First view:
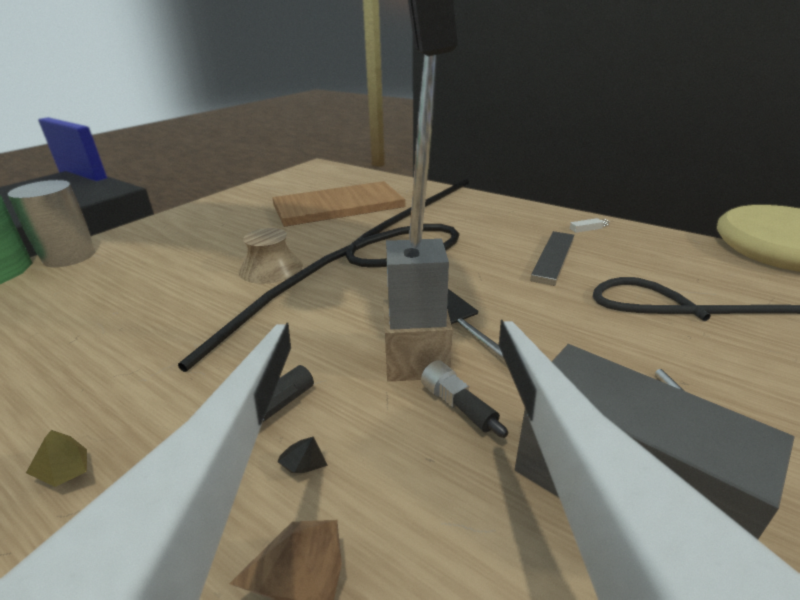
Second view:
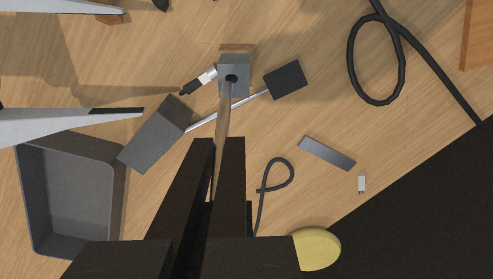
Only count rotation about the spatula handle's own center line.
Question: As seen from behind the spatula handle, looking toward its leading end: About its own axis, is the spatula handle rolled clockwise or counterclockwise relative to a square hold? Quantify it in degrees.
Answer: 0°
